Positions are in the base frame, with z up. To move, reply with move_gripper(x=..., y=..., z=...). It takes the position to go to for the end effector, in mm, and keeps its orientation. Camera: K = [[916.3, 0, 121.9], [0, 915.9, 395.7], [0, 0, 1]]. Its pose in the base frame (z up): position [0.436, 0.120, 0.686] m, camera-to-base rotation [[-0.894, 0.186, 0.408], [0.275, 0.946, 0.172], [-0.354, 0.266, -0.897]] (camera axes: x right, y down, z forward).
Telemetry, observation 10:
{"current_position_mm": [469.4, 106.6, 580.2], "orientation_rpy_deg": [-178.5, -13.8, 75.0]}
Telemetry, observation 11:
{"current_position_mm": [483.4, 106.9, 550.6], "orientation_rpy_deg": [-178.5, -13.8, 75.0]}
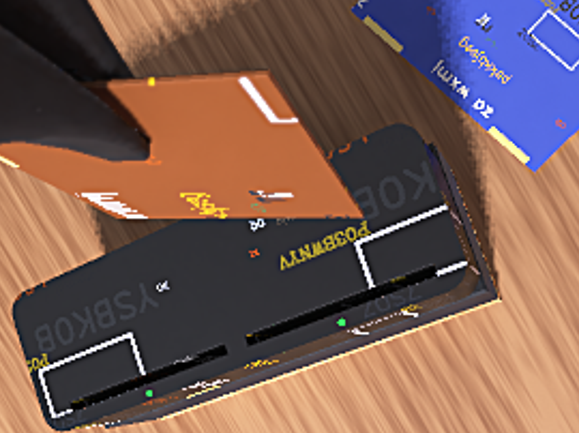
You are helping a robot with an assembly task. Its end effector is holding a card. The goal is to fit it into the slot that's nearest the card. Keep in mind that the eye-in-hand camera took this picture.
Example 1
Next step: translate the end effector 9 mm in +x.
move_gripper(x=492.4, y=106.9, z=550.6)
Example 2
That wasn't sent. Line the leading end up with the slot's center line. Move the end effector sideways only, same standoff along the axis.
move_gripper(x=481.1, y=124.2, z=554.7)
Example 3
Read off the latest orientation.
[-178.5, -13.8, 75.0]
